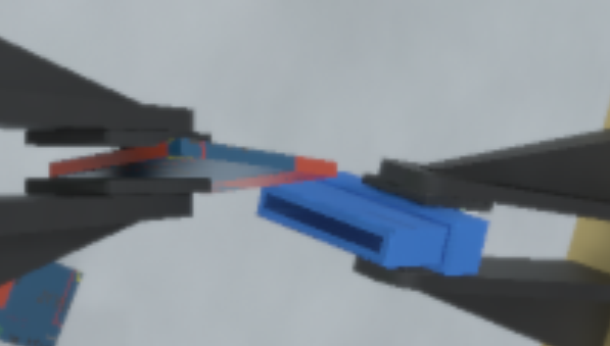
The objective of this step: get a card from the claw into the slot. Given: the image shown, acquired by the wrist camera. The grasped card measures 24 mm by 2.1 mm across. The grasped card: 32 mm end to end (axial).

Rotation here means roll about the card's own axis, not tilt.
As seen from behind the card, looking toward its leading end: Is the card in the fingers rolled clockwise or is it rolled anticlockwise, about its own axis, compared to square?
Anticlockwise
